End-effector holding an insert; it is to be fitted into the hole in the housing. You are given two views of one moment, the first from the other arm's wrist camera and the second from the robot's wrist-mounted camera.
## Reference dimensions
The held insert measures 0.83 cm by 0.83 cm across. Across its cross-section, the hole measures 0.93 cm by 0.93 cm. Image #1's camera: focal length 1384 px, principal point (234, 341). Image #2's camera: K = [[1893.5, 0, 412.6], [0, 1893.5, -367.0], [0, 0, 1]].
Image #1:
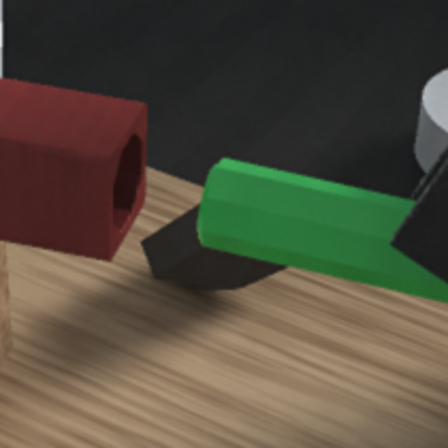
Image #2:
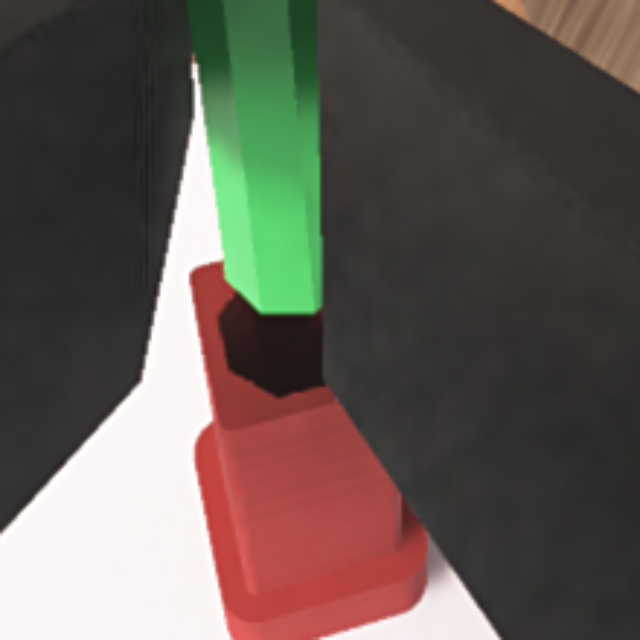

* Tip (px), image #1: (207, 200)
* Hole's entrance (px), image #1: (128, 182)
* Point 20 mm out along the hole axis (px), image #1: (322, 219)
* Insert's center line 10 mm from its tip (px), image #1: (305, 223)
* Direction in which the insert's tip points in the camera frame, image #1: [-0.96, -0.24, 0.14]
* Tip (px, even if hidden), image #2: (291, 259)
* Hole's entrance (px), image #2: (290, 325)
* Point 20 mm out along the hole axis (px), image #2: (274, 166)
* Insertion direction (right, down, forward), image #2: [0.01, 0.74, 0.68]
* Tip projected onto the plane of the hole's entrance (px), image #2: (297, 322)
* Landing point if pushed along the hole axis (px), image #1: (126, 185)
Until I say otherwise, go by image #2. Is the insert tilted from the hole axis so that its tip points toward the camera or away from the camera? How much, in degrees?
3° toward
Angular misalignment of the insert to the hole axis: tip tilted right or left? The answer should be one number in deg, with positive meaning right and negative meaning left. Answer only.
0
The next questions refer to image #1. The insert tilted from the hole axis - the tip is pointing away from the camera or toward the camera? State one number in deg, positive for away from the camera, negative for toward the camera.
-1
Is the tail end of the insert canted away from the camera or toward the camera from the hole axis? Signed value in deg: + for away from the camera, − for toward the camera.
1
